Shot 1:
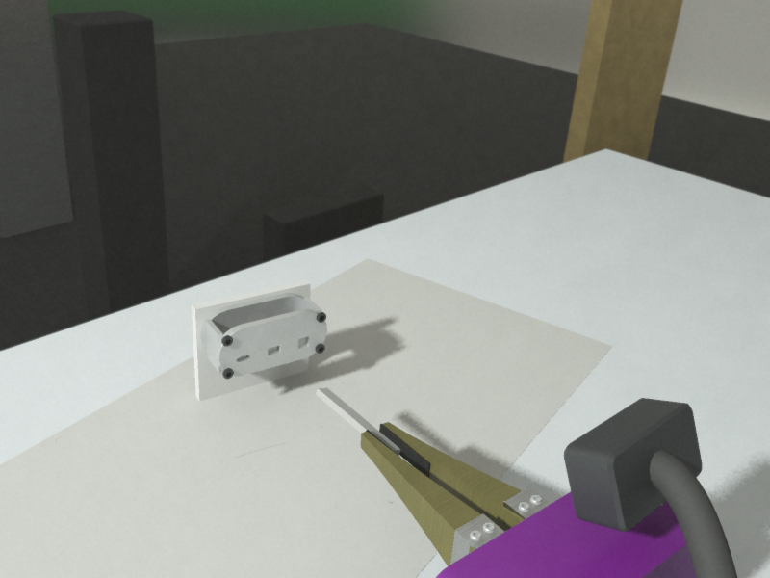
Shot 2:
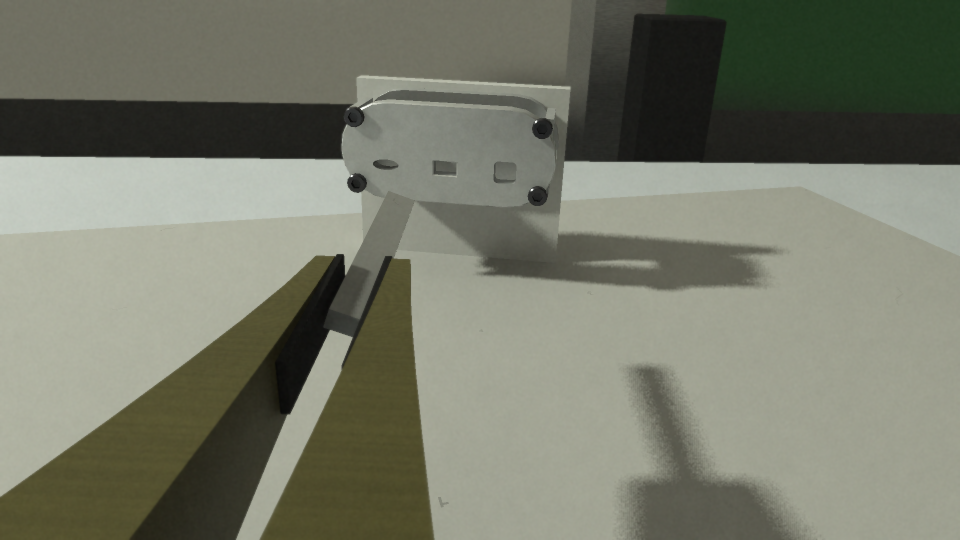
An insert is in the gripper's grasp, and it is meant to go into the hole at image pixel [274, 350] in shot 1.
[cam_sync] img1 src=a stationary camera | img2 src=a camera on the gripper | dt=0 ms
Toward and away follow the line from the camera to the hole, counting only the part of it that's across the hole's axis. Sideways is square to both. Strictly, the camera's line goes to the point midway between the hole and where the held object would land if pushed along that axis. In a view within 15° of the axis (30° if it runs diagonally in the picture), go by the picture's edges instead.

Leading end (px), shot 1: [321, 391]
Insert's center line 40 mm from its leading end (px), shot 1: [364, 427]
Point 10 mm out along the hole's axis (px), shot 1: [281, 358]
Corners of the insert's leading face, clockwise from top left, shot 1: [317, 388], [327, 387], [325, 393], [315, 394]
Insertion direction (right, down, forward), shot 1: [-0.54, -0.42, 0.73]
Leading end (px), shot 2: [399, 202]
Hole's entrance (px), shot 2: [444, 168]
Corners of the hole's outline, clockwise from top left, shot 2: [433, 161], [456, 162], [456, 176], [433, 174]
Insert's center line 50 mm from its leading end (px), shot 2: [363, 284]
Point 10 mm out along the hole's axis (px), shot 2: [439, 176]
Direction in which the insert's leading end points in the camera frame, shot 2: [0.03, -0.41, 0.91]
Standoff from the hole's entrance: 62.7 mm
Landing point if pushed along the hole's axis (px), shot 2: [443, 144]
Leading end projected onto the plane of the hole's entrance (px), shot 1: [273, 339]
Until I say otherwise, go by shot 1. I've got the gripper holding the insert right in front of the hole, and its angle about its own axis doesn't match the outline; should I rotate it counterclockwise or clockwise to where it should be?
Rotate it 19° counterclockwise.
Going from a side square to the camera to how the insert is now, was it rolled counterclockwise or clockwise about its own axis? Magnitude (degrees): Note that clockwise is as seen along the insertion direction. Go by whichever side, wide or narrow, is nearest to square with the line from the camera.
Counterclockwise, 31°
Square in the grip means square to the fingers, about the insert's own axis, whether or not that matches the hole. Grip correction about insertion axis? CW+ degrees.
-19°
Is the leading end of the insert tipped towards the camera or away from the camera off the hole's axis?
Towards
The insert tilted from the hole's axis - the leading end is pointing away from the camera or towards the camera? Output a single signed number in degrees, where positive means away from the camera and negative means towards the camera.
-3
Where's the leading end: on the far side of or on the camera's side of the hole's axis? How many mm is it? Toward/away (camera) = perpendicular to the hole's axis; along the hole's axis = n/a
Camera's side, 7.3 mm
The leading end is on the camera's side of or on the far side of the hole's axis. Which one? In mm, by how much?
Camera's side, 7.3 mm
